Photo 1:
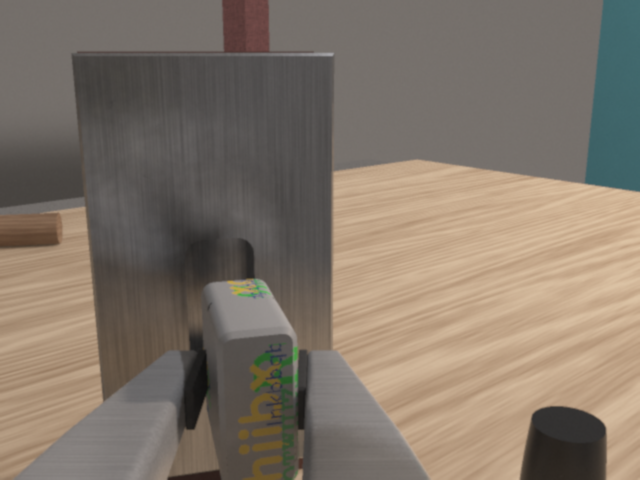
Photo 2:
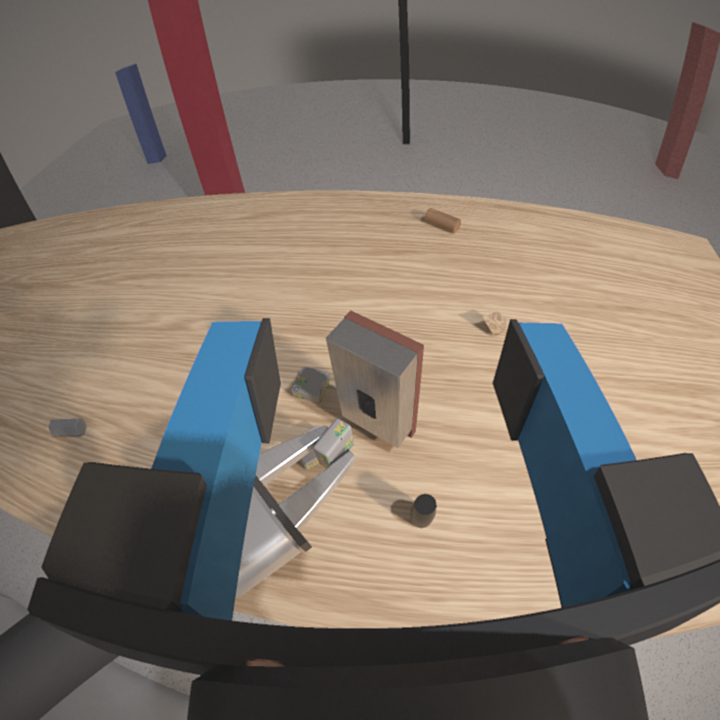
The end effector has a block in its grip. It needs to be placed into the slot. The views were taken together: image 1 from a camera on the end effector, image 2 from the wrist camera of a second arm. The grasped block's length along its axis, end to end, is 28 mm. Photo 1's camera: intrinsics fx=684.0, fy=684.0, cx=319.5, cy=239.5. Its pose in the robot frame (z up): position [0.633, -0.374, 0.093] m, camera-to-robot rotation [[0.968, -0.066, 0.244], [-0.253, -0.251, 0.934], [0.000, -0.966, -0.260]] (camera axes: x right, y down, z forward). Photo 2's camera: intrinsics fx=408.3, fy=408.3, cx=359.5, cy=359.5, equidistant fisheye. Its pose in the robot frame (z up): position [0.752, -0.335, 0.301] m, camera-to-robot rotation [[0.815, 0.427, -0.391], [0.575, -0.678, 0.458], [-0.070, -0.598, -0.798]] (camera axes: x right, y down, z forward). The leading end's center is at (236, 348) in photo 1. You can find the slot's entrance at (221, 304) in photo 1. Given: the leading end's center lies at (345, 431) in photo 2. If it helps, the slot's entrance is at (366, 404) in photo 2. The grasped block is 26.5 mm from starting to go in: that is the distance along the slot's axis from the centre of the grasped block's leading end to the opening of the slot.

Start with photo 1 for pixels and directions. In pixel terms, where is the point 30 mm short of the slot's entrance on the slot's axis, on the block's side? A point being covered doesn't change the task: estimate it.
(239, 354)
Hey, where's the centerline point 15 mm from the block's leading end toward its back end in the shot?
(247, 379)
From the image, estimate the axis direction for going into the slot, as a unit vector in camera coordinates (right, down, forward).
[-0.25, -0.25, 0.93]
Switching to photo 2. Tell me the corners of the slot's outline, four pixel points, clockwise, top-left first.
(355, 388), (374, 398), (376, 420), (359, 410)
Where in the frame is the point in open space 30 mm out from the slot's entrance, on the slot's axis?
(343, 434)
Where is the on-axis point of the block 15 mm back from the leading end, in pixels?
(333, 446)
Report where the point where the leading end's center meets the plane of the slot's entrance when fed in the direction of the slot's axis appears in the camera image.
(366, 404)
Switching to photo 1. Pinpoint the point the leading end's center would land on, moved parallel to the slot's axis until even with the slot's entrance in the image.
(221, 305)
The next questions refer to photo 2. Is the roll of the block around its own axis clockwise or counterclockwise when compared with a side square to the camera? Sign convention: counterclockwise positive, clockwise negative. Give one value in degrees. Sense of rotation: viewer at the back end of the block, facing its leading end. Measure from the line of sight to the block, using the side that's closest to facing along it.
21
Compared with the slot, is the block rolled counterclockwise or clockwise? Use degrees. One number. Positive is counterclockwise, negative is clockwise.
0
